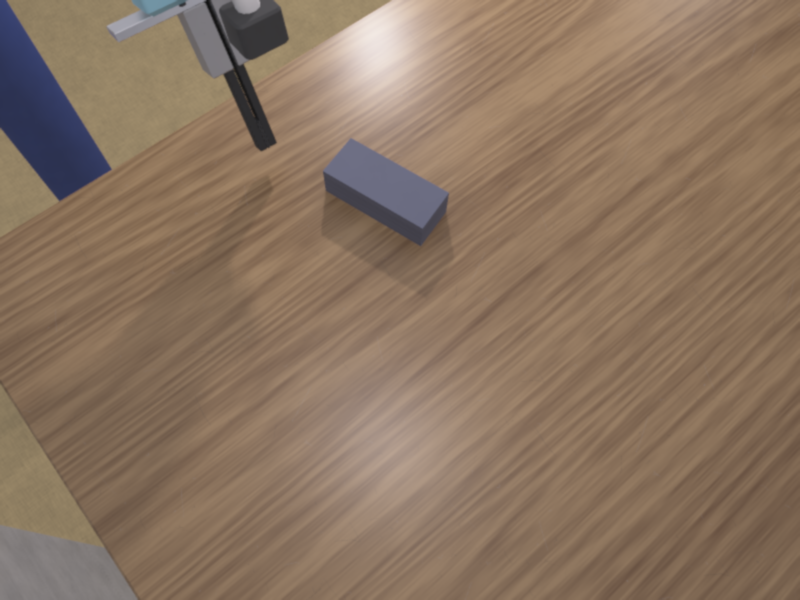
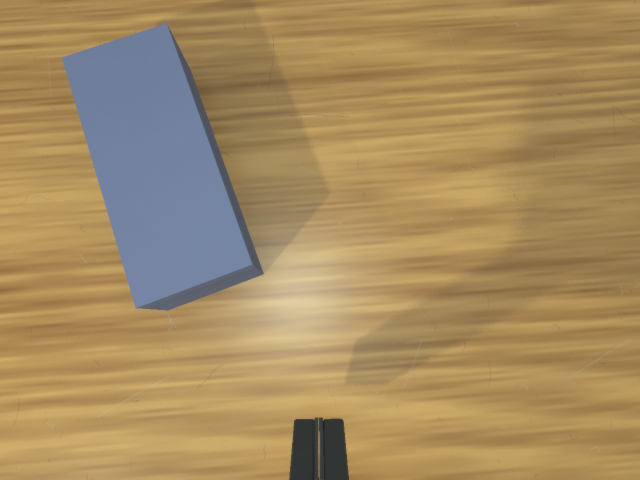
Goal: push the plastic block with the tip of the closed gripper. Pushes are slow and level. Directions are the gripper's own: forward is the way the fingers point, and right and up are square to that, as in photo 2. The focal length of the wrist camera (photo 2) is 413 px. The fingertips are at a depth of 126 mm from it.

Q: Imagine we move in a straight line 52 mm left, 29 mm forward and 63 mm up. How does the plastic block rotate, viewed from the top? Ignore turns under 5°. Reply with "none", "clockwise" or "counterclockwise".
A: clockwise

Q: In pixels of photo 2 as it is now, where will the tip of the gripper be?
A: (162, 214)

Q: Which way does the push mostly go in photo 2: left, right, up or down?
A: up

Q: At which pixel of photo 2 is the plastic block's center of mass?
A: (167, 170)
